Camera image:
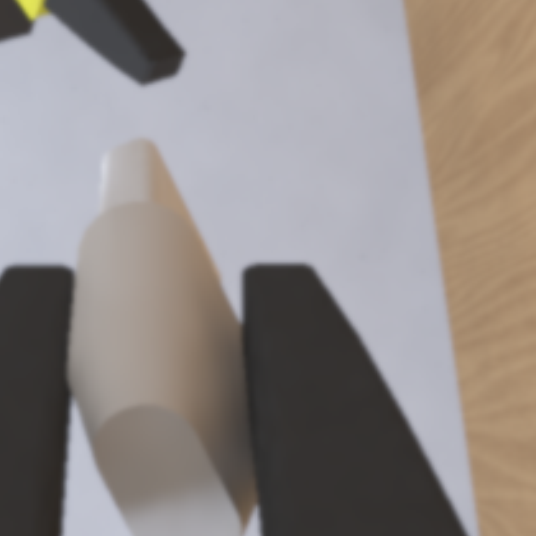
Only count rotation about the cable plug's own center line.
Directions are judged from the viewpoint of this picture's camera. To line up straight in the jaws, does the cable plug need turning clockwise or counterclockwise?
clockwise
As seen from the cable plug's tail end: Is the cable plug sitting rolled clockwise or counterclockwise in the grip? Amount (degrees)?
counterclockwise, 24.1°
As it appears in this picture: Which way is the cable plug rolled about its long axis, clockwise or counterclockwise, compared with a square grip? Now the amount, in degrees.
counterclockwise, 24.1°
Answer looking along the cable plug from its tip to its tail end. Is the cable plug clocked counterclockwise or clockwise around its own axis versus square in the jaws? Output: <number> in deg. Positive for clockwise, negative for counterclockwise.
24.1
